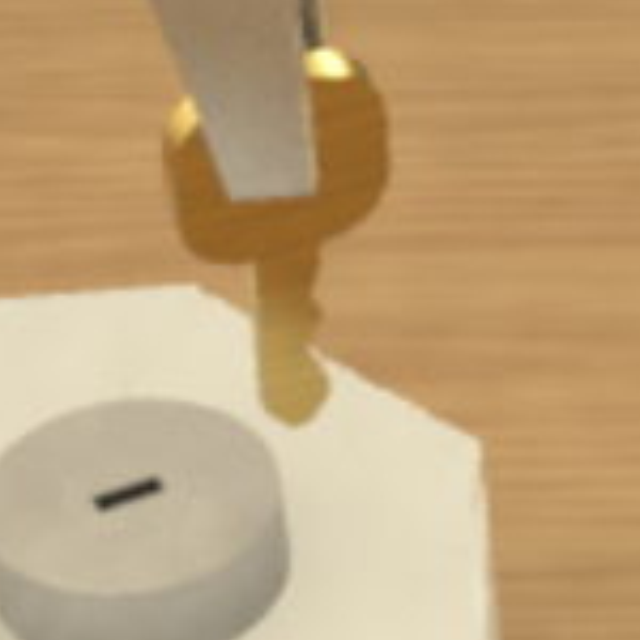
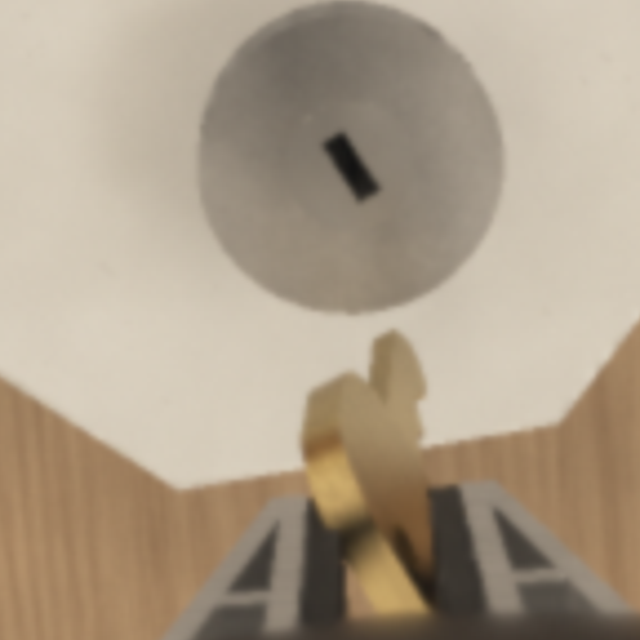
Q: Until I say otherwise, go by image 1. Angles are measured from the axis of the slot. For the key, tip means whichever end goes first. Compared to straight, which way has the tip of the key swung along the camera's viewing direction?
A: Away from the camera
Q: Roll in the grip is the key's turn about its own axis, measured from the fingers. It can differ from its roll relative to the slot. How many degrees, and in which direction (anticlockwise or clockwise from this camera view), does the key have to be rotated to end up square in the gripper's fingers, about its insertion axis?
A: 25°, clockwise
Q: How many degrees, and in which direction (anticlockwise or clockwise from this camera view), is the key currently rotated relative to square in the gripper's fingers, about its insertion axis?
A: 25°, anticlockwise
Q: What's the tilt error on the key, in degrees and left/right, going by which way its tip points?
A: 2° left
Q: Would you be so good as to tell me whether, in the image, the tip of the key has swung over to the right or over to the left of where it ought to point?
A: It has swung 2° over to the left.
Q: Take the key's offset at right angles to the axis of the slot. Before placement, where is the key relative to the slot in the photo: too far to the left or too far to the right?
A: It's too far to the right.
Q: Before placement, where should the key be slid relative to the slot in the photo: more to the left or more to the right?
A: It should be slid more to the left.
